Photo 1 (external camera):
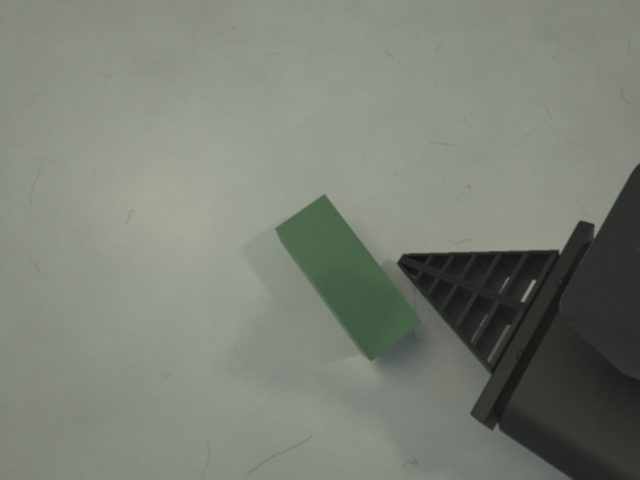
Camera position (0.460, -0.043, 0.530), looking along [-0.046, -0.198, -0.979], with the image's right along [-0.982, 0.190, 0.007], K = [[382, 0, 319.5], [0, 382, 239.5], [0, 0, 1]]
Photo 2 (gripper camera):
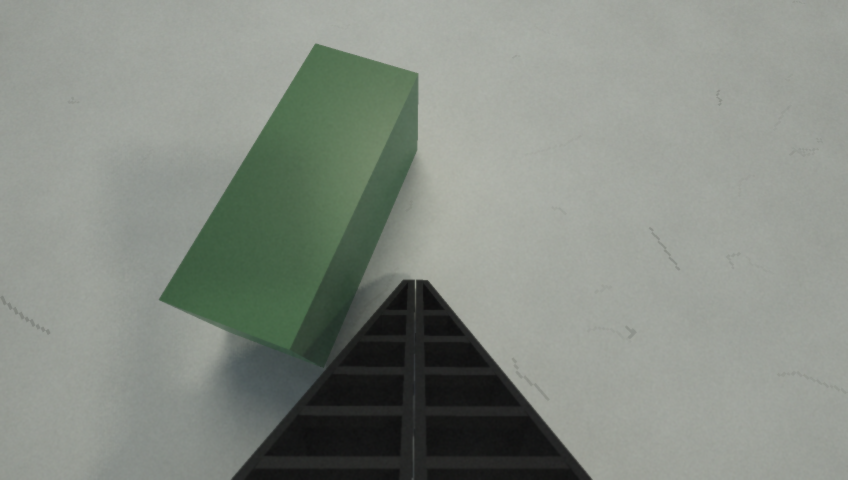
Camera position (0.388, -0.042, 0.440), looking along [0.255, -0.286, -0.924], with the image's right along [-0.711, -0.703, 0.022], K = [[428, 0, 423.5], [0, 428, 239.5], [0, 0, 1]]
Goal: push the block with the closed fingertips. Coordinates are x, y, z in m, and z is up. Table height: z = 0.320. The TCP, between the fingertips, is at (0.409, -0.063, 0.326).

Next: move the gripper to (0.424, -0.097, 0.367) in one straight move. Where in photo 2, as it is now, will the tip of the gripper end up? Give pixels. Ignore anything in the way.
(474, 90)

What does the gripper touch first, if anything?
Nothing
